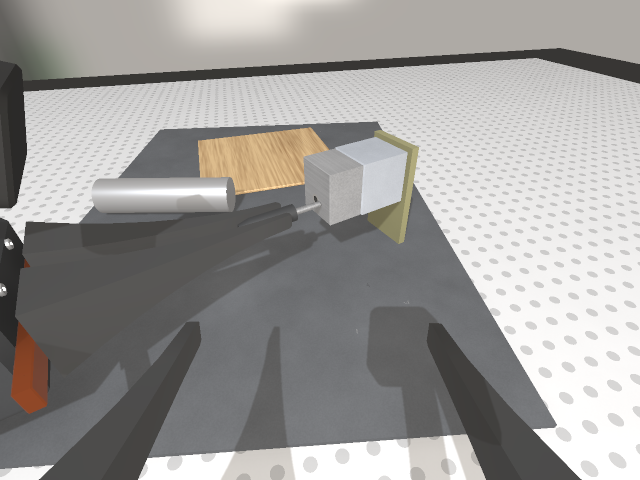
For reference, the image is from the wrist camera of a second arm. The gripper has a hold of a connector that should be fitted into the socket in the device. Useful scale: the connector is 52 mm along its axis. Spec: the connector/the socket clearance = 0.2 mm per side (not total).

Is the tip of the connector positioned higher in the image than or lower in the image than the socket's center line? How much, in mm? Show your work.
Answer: Tip at (320, 203), socket at (315, 199)
Gap along the axis ≈ 0.2 mm
Pushed straight in, it lands at (320, 203)
Its miss has a component of 5.8 px toward the bottom of the picture
Scale that way ≈ 1.6 px/mm
Offset = 5.8 / 1.6 = 3.6 mm
=> 3.6 mm lower
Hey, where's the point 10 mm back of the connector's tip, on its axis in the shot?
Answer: (305, 208)
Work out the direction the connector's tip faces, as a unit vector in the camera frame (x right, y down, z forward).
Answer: [0.88, -0.32, 0.35]
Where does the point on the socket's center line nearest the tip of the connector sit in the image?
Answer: (315, 199)
